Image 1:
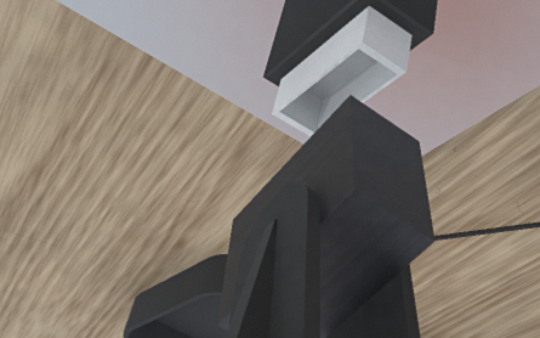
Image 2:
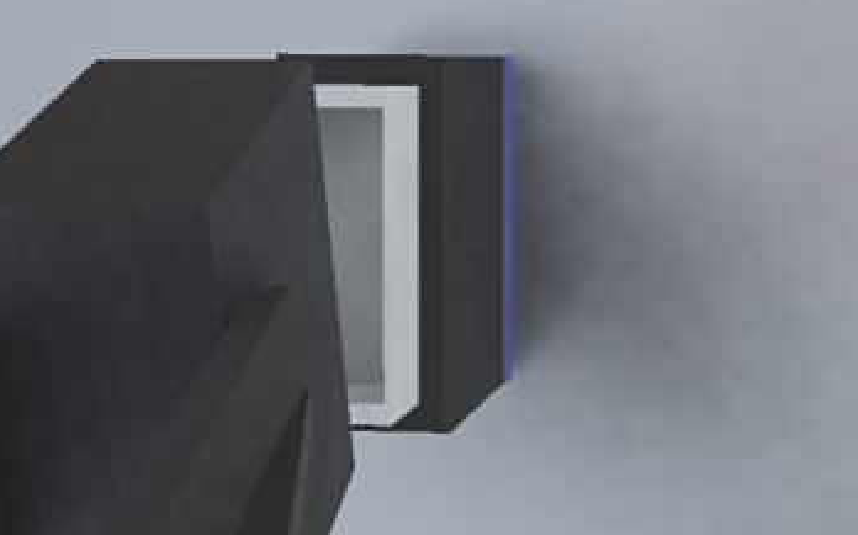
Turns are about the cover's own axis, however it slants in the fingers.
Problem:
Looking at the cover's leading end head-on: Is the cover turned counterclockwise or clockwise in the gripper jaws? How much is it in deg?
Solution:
0°
